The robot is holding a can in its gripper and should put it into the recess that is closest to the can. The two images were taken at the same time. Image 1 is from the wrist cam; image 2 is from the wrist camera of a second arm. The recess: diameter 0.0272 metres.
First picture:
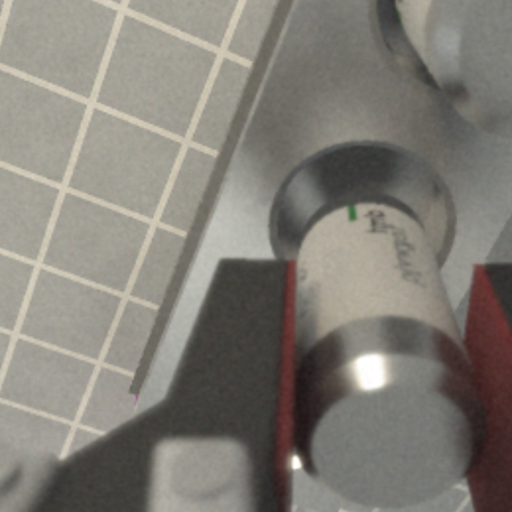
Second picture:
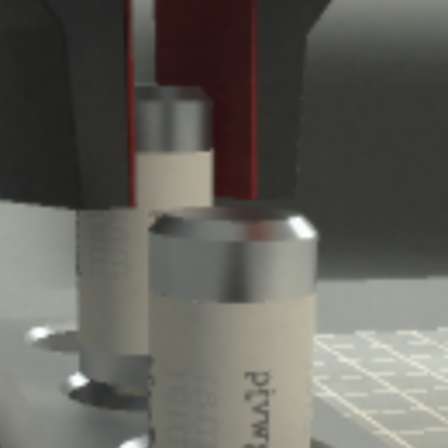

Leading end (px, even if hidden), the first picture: (362, 244)
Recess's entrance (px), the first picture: (362, 229)
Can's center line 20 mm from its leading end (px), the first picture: (372, 314)
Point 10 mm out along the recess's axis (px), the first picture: (366, 259)
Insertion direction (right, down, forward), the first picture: [-0.01, -0.40, 0.92]
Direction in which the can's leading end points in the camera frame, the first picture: [-0.01, -0.40, 0.92]
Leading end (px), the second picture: (144, 382)
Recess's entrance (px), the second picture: (155, 386)
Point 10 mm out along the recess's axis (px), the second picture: (155, 323)
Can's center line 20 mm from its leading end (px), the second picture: (144, 255)
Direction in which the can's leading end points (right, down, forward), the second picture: [-0.02, 0.95, 0.31]
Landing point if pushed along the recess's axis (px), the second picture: (144, 383)
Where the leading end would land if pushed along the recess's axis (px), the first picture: (362, 244)

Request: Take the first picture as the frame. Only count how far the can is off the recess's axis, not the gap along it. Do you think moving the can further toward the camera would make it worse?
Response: No

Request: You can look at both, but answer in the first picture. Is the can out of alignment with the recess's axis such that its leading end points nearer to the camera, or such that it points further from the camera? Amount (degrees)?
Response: 0°

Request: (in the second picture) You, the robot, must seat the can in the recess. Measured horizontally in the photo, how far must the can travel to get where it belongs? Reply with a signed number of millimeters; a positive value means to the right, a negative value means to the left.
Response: +1.7 mm

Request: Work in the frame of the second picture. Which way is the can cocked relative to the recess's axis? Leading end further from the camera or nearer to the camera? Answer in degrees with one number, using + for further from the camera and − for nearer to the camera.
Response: 0
